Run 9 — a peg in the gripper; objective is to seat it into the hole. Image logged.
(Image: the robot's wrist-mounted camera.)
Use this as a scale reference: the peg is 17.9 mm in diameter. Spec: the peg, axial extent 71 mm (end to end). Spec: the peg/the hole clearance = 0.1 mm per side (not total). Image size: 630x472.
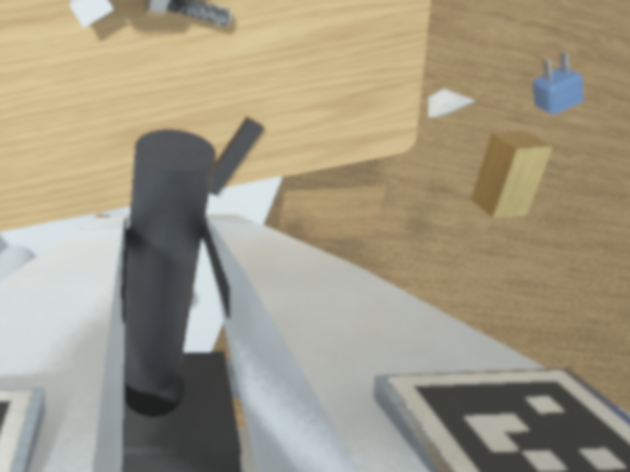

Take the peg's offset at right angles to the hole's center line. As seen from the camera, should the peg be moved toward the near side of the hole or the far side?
near

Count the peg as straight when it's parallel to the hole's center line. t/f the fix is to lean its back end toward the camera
true

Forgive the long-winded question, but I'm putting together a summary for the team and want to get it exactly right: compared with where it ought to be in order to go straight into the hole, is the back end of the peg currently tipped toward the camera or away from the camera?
Away

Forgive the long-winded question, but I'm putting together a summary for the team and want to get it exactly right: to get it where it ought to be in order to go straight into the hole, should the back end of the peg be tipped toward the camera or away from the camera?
Toward

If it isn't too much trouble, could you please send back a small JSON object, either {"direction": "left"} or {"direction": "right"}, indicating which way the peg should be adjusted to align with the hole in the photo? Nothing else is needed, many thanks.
{"direction": "right"}

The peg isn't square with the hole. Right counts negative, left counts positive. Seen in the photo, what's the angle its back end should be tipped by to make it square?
6°
